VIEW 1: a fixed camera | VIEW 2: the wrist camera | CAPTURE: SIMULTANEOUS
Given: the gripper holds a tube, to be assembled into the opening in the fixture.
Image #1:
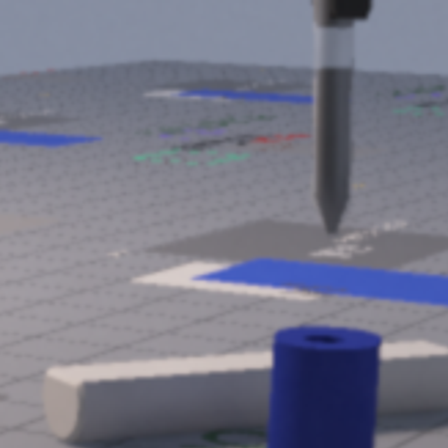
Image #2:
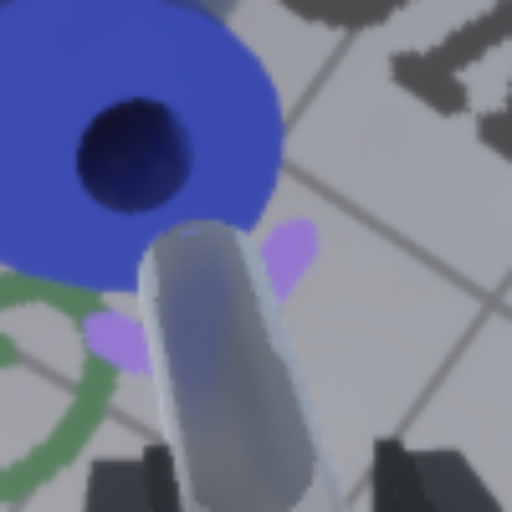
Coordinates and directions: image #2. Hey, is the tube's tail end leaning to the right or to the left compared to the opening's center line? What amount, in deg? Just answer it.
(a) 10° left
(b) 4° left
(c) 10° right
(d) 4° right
a
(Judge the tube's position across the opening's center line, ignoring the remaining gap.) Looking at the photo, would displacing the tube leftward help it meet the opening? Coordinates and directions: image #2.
No
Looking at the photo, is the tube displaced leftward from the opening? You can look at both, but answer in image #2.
Yes
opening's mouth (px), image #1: (324, 339)
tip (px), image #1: (331, 237)
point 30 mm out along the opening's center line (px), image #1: (333, 193)
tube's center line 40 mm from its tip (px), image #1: (334, 38)
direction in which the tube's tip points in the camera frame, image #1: [0.00, 0.99, 0.10]
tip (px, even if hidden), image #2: (192, 242)
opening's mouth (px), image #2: (135, 156)
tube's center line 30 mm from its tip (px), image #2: (241, 431)
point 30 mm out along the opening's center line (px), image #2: (251, 298)
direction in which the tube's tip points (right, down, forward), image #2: [-0.07, -0.25, 0.97]
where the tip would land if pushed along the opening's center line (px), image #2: (118, 150)
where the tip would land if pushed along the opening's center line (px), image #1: (325, 338)
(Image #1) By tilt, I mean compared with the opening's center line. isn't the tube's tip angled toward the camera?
yes
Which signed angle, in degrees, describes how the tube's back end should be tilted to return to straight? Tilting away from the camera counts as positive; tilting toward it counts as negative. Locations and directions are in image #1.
-10°
